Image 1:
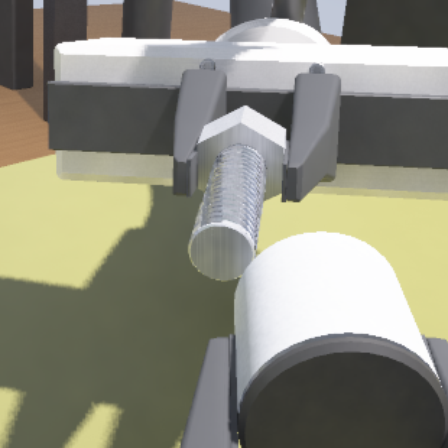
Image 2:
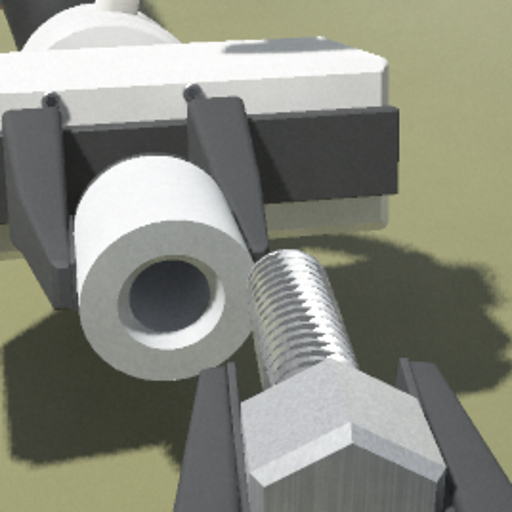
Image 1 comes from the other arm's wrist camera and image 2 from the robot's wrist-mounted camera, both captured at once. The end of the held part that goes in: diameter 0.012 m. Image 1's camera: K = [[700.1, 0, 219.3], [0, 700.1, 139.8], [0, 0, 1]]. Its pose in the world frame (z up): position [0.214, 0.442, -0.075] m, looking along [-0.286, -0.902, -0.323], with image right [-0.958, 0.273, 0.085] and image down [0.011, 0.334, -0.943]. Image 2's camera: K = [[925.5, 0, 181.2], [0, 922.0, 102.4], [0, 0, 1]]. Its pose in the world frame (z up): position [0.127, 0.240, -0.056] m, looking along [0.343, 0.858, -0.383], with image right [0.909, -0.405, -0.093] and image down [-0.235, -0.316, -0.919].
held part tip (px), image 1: (221, 253)
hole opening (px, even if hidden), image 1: (316, 304)
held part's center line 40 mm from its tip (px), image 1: (242, 158)
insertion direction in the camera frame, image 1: [0.00, 0.38, -0.93]
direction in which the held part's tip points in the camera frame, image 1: [-0.12, 0.39, -0.91]
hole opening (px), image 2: (171, 302)
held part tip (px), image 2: (286, 284)
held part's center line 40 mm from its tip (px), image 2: (336, 477)
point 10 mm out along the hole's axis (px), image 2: (180, 339)
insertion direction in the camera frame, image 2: [-0.14, -0.32, 0.94]
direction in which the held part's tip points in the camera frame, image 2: [-0.02, -0.31, 0.95]
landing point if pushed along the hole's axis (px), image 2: (275, 261)
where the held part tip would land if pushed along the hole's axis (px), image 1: (221, 276)

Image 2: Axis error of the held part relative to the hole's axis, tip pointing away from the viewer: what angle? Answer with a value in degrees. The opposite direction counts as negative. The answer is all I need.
3

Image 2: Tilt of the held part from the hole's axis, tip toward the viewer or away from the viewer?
away

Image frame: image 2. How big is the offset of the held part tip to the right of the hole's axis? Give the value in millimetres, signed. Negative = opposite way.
16.8

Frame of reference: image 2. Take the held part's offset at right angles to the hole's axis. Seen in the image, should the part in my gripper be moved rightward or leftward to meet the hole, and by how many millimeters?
Leftward, 16.8 mm

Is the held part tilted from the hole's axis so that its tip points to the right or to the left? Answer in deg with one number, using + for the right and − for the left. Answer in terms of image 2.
6

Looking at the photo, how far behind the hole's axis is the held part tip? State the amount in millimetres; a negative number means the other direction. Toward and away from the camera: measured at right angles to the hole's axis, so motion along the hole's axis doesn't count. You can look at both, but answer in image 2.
-0.5
